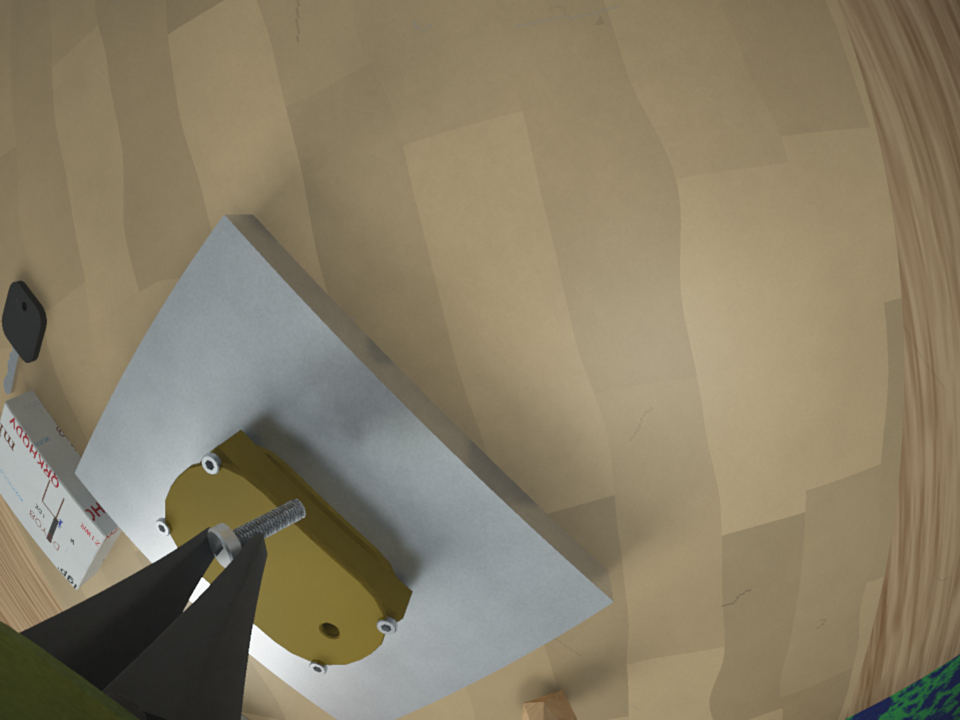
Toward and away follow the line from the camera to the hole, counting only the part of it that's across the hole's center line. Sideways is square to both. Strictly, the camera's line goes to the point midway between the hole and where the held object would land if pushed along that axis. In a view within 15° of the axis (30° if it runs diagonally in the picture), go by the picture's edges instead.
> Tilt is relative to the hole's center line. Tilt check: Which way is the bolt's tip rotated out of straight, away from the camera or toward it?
The tip is rotated 14.2° toward the camera.
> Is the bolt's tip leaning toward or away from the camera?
It's leaning toward the camera.
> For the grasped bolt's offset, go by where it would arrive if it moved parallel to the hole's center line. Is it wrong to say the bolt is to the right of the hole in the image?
Yes
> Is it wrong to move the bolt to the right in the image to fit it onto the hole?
No
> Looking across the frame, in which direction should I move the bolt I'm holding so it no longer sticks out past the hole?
To the right.
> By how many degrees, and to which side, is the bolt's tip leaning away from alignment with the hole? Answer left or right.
21.0 degrees, right
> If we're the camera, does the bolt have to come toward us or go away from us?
away from us
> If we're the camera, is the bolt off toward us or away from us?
toward us
